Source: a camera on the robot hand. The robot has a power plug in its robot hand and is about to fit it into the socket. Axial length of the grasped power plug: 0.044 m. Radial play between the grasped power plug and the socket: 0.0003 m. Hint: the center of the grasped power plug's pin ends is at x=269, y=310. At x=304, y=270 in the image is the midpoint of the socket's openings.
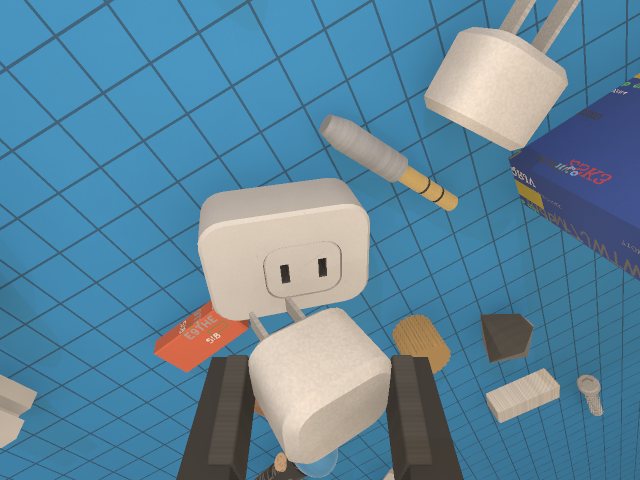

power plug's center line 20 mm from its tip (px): x=299, y=352
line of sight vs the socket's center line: 38°
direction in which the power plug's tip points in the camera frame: [-0.53, -0.47, 0.71]
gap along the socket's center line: 7 mm
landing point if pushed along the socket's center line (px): x=267, y=297
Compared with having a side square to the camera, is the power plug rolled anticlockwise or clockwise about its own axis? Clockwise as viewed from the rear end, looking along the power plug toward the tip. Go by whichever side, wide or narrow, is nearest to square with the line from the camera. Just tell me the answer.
clockwise
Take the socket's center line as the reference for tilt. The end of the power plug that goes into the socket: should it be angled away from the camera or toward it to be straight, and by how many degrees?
Away from the camera, 4°
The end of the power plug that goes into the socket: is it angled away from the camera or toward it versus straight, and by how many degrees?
Toward the camera, 4°
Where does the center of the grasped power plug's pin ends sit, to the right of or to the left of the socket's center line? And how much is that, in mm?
14 mm left
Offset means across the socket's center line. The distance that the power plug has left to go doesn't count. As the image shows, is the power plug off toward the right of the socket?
No
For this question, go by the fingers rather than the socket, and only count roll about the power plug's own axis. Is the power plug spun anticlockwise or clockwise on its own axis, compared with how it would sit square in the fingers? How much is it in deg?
2° anticlockwise
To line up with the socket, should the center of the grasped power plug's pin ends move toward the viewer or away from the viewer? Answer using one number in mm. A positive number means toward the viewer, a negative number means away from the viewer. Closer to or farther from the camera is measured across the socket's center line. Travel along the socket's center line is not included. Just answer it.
7
